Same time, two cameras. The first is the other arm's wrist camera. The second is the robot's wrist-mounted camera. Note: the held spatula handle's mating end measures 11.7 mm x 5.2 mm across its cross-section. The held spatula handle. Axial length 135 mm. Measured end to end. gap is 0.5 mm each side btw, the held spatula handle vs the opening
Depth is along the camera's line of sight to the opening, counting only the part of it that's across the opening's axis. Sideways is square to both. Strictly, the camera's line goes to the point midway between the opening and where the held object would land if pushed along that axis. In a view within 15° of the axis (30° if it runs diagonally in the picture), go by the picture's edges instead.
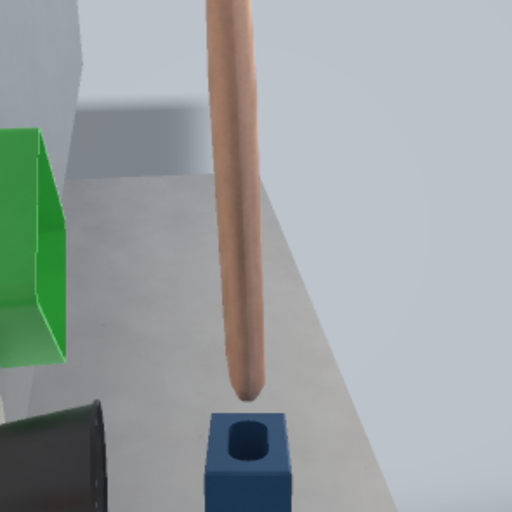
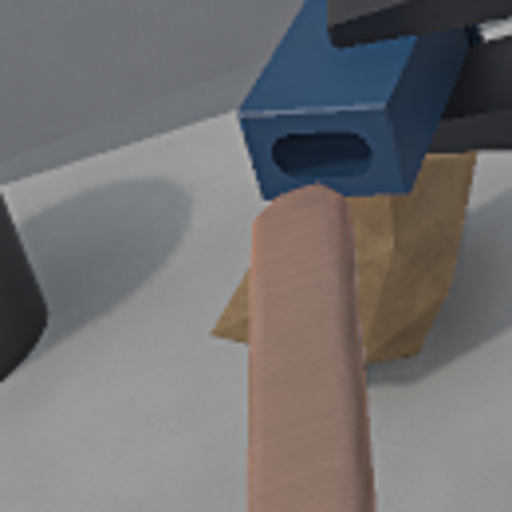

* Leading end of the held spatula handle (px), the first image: (246, 386)
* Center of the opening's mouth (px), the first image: (248, 439)
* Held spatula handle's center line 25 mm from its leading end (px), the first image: (239, 246)
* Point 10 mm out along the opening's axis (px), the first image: (248, 379)
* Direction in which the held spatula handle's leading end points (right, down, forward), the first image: [0.03, 0.87, 0.49]
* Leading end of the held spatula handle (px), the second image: (301, 200)
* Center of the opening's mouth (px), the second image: (321, 155)
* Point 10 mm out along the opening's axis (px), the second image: (297, 203)
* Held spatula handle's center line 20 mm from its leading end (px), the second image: (304, 310)
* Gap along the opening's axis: 9.0 mm
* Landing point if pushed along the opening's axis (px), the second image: (322, 157)
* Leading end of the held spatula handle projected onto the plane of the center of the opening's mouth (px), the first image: (246, 439)
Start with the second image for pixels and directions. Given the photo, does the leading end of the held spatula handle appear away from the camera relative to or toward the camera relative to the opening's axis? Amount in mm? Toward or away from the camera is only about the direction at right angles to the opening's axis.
0.2 mm away
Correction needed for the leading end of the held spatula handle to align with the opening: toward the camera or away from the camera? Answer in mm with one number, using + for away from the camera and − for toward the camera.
-0.2
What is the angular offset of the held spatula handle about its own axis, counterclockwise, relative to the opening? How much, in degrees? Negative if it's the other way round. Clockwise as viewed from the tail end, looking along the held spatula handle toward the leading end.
7
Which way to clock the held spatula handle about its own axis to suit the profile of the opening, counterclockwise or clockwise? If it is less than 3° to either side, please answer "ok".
Clockwise
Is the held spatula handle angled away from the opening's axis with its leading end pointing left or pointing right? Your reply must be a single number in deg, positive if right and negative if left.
-16
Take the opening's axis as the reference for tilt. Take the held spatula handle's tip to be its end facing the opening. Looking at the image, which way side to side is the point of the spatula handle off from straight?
Left
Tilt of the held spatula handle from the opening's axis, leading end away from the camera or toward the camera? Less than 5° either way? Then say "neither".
Away
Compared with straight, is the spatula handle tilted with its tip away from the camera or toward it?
It's tilted with its tip away from the camera.
